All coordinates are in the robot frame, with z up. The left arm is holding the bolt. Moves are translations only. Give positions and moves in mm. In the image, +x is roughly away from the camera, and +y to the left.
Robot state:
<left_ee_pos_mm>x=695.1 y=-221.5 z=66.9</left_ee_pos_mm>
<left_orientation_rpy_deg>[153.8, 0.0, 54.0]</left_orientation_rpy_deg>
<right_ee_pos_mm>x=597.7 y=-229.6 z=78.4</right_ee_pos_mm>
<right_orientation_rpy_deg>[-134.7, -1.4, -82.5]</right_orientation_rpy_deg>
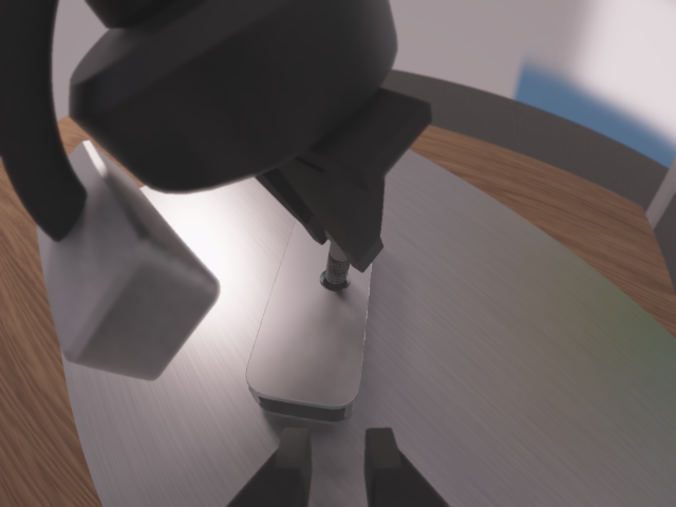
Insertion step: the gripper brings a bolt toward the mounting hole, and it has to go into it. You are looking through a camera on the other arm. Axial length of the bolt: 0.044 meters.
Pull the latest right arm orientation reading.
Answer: [-134.7, -1.4, -82.5]

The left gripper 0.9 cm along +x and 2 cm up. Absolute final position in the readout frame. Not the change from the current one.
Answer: x=704.1 y=-221.5 z=86.9

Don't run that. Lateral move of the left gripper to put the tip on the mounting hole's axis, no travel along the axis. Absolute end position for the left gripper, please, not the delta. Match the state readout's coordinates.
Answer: x=695.2 y=-221.3 z=66.9
